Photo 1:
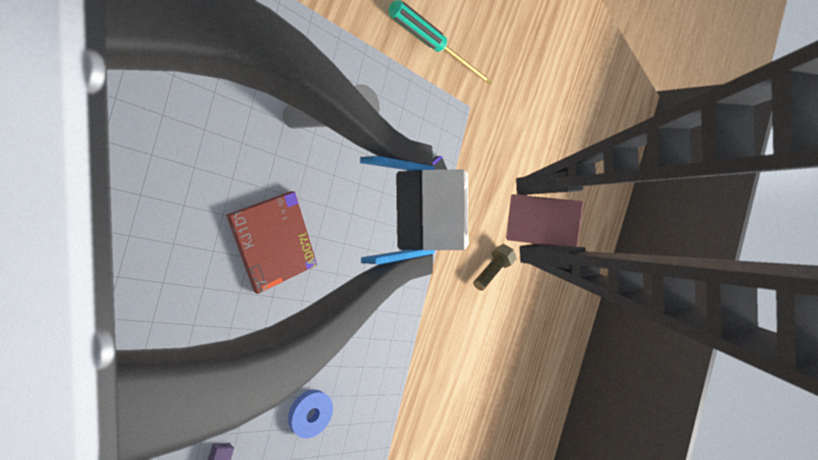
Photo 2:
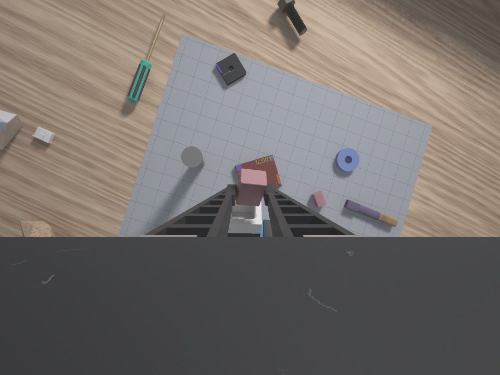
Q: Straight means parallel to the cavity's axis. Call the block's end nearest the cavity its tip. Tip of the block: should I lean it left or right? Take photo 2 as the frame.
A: Right.
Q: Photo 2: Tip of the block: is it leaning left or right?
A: Left.
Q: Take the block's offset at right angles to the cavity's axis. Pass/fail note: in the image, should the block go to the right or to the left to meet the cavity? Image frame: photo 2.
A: To the left
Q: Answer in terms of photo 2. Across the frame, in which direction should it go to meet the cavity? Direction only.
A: left
